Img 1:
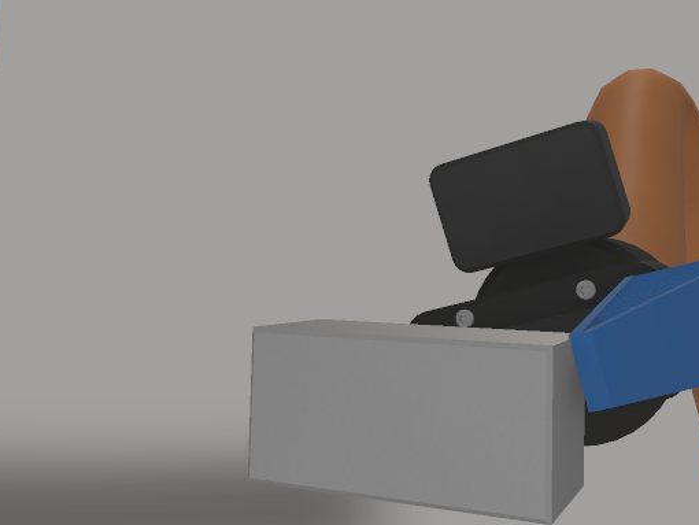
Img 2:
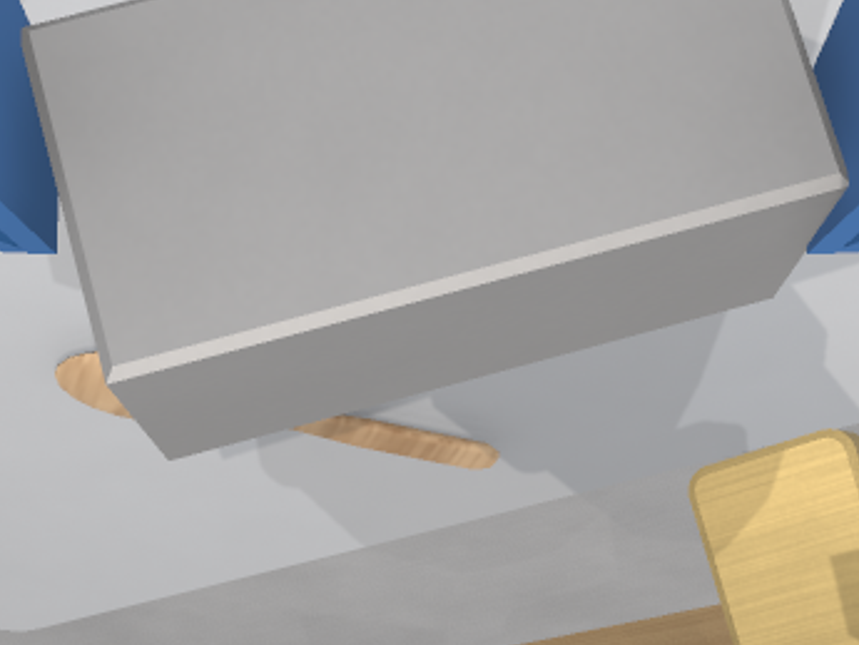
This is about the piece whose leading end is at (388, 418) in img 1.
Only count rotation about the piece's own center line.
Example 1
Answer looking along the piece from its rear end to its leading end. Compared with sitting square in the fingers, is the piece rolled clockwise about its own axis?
no

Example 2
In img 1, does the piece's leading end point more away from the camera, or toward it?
toward

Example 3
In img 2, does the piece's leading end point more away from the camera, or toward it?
away

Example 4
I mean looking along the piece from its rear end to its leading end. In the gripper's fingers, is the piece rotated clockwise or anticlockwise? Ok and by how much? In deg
anticlockwise, 15.4°

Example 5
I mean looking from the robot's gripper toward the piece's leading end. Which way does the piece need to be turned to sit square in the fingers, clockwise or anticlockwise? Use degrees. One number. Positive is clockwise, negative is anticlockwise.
15.4
